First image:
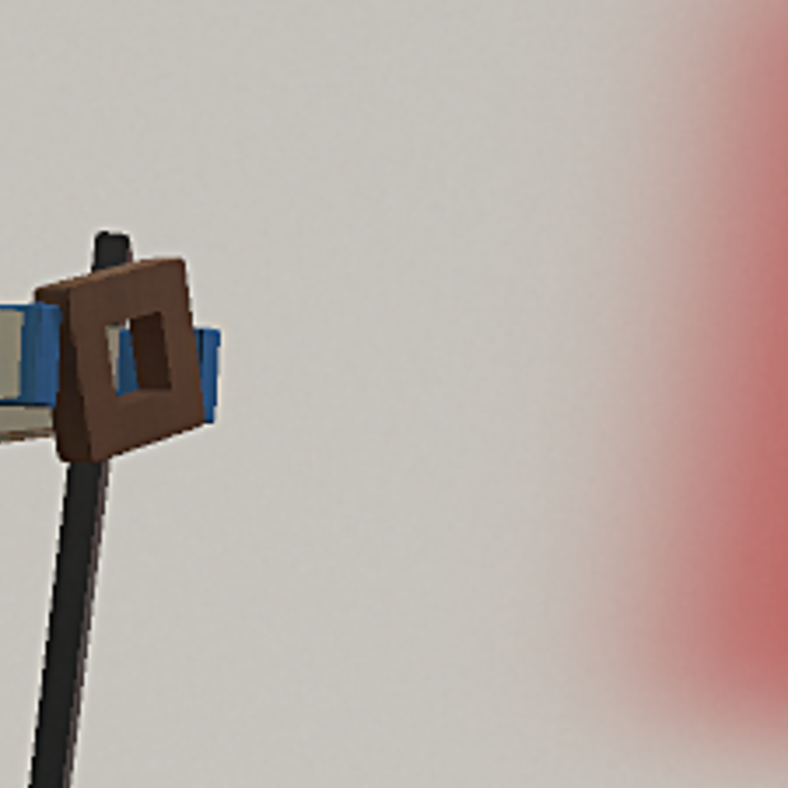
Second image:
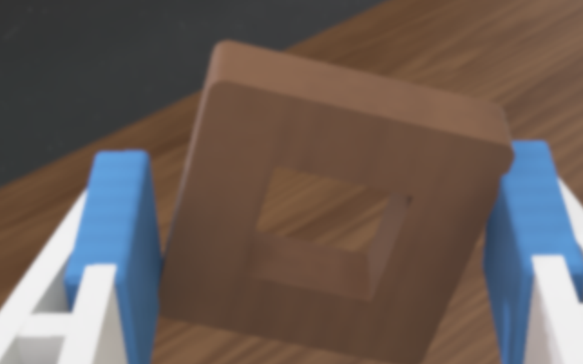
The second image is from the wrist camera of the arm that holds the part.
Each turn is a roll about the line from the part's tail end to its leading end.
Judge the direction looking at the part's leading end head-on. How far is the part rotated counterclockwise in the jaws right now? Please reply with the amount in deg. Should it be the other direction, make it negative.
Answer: 17
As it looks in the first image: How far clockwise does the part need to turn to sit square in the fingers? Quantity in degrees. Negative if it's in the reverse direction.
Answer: 17
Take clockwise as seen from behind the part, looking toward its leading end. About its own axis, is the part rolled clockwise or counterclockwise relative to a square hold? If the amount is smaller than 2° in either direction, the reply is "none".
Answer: Clockwise
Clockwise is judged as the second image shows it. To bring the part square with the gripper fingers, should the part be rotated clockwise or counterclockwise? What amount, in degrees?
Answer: Counterclockwise, 17°
